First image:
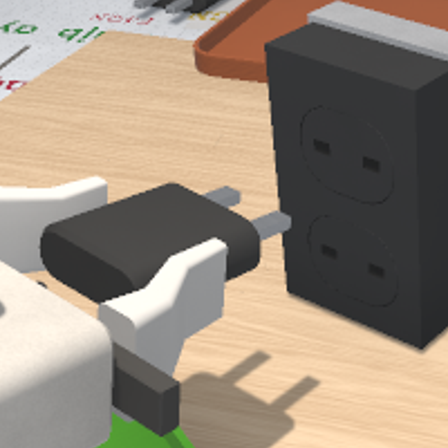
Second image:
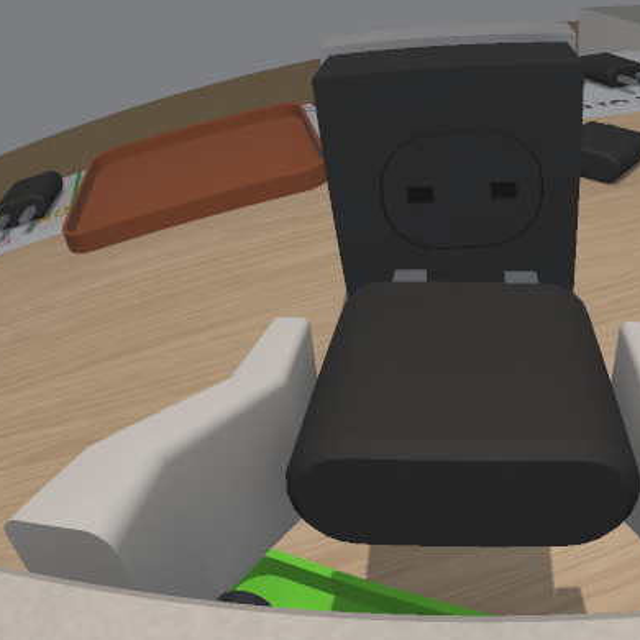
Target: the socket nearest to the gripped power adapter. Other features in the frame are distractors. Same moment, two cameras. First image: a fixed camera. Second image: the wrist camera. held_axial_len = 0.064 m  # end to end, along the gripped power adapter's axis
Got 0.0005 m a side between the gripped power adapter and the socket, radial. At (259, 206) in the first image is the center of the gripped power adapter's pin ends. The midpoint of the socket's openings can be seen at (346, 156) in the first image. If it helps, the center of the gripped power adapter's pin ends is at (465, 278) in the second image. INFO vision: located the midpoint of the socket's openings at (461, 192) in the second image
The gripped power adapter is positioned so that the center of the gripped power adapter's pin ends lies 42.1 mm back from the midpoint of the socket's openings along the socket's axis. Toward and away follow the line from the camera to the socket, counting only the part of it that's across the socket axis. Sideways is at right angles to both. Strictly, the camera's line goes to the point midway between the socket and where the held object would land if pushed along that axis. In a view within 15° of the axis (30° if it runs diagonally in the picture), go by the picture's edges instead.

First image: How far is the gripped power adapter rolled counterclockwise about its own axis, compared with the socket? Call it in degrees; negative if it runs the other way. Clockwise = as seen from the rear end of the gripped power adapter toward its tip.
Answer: -4
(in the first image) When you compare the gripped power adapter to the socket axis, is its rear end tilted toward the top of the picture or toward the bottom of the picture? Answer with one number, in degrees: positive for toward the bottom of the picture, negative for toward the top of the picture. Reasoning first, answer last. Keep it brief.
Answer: Tip at (259, 206)
50 mm back along its center line: (128, 258)
If it were straight, that would be at (133, 282)
The difference has a component of 22.8 px toward the top of the picture
At about 3.54 px/mm, that's 22.8 / 3.54 = 6.4 mm
Its rear end leans asin(6.4 / 50) = 7° that way, so its tip points toward the bottom of the picture
Final answer: -7
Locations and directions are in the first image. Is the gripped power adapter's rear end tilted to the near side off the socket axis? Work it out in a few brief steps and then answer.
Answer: If it were straight, the gripped power adapter would be seen about 54° from end-on
It's seen about 50° from end-on
Its rear end leans 54 - 50 = 4° to the near side, so its tip points to the far side
Final answer: yes
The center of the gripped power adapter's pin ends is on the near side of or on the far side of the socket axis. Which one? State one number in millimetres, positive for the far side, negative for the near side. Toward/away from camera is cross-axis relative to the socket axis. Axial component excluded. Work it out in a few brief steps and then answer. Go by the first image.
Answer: The first image: tip at (259, 206), socket at (346, 156)
The second image: tip at (465, 278), socket at (461, 192)
Let g be the gap along the axis, d the offset away from the first image's camera, and s the offset downward in the first image
s ≈ -0.7 mm
In the first image it looks 31.5 mm out along the axis: 0.76 g + 0.65 d = 31.5
In the second image it looks 0.0 mm across the axis (right is positive): -0.77 d + 0.64 s = 0.0
Solving: g = 41.9 mm, d = -0.6 mm
Final answer: -0.6
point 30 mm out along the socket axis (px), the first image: (286, 192)
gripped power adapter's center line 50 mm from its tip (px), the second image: (463, 435)
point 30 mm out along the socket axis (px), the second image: (464, 251)
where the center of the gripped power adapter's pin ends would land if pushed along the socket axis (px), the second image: (461, 189)
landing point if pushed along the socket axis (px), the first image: (346, 153)
